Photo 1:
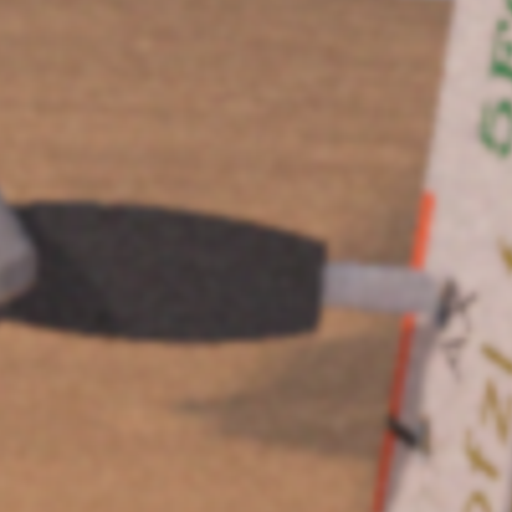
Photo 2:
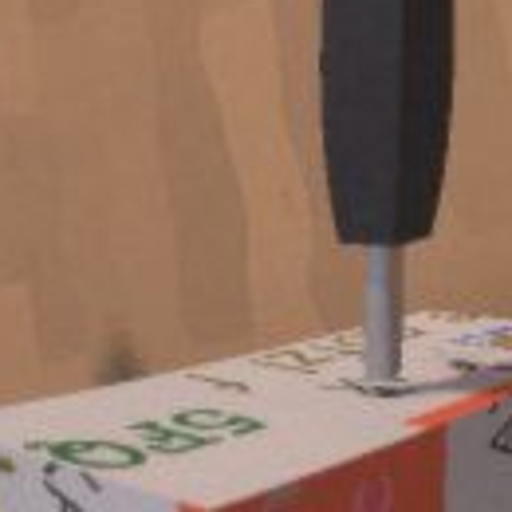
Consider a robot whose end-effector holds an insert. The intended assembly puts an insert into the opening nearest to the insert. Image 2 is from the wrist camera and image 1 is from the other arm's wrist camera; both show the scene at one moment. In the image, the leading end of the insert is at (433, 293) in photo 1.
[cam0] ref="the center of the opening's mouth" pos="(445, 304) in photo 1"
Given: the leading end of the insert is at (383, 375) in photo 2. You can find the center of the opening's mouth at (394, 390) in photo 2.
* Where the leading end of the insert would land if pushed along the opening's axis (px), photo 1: (449, 294)
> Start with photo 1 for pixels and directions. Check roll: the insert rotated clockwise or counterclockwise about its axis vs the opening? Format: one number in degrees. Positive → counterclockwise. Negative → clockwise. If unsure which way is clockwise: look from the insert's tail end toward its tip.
9
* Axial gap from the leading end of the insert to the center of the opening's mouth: 0.16 cm
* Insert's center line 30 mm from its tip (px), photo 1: (136, 271)
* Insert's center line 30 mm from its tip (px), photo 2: (390, 38)
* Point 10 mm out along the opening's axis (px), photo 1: (349, 297)
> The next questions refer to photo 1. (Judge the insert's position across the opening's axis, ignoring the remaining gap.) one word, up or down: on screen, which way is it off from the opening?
up
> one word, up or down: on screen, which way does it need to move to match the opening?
down
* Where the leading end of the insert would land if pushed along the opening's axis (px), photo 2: (382, 392)
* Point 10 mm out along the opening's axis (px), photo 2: (396, 282)
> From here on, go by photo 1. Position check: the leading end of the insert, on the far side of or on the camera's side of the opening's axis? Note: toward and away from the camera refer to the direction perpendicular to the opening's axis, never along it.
Camera's side
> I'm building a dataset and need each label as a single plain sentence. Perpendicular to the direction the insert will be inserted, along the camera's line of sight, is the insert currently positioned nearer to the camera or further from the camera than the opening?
It is positioned nearer to the camera.
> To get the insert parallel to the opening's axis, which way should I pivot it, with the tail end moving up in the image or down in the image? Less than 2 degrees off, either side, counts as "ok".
ok
